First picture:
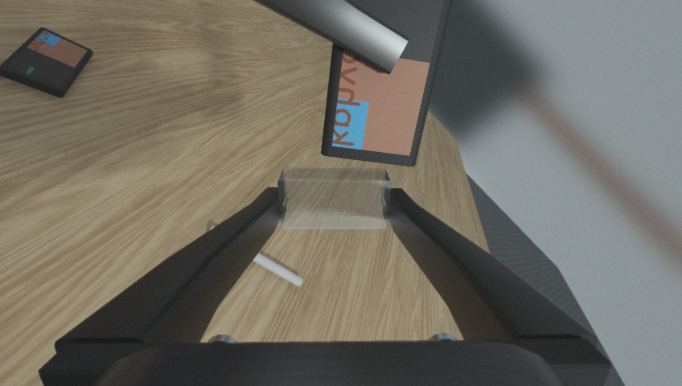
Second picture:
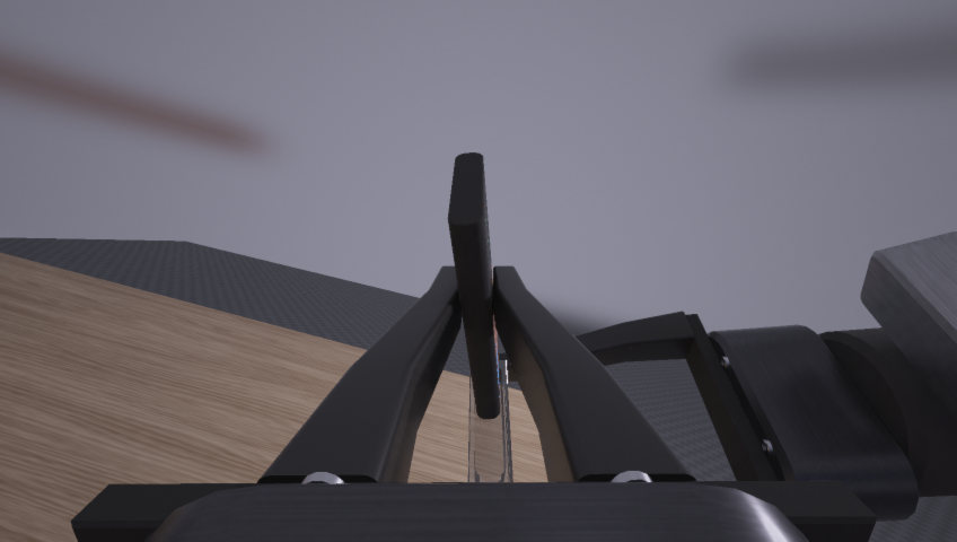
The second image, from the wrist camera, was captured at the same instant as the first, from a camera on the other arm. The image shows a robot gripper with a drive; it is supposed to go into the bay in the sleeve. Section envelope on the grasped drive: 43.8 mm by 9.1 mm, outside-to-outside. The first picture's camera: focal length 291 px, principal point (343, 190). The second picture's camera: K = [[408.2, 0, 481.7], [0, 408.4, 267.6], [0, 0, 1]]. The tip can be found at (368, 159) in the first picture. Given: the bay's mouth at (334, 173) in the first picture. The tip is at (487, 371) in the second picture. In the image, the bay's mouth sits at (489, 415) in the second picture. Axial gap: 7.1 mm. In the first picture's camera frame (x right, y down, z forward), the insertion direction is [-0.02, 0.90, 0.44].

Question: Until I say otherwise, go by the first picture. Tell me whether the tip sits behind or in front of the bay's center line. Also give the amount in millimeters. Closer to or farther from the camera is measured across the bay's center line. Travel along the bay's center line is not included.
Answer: 1.4 mm behind

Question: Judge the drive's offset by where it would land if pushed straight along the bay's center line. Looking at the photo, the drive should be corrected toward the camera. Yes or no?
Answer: Yes

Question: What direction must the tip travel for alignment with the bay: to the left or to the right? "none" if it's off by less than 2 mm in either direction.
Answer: Left

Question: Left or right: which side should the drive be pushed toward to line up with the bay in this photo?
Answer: left

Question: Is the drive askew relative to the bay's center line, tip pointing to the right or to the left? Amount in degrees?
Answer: 6° left

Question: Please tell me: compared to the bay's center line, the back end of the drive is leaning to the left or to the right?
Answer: Right

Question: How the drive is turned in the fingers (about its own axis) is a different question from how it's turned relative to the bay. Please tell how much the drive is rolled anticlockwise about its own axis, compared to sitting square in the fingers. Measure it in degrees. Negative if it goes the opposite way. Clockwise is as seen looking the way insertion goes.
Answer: 0

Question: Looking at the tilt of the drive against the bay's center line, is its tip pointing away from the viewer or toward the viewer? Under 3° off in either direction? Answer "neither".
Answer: Toward
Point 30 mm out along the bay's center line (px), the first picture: (335, 108)
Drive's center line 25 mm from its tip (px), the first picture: (377, 103)
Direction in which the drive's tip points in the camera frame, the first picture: [-0.13, 0.93, 0.36]
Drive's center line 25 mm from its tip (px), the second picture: (483, 328)
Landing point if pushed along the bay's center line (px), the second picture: (487, 380)
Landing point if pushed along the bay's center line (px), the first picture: (367, 173)
